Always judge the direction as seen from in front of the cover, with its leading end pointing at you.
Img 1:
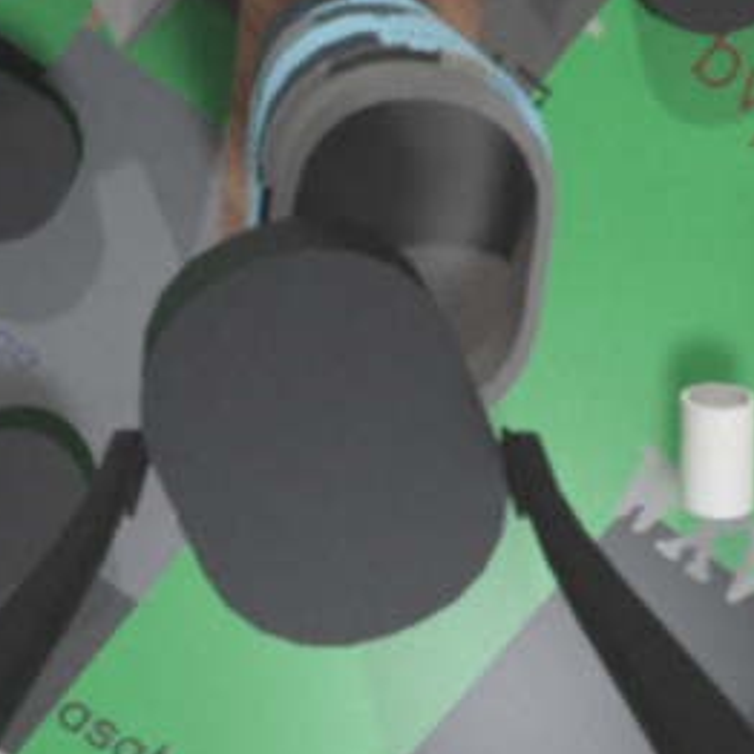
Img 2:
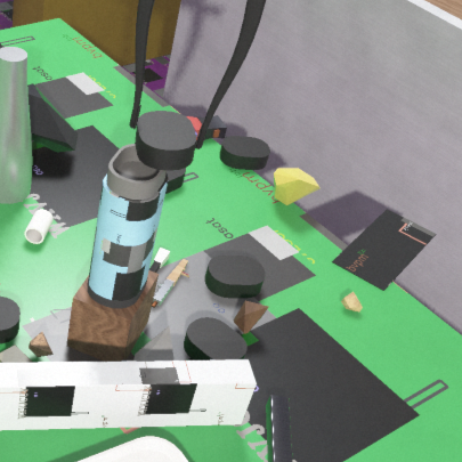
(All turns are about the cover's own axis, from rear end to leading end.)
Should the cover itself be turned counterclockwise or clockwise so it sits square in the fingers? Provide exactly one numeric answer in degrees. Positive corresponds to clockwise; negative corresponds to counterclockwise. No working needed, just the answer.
-22
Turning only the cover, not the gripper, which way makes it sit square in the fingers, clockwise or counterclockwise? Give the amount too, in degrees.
22° counterclockwise
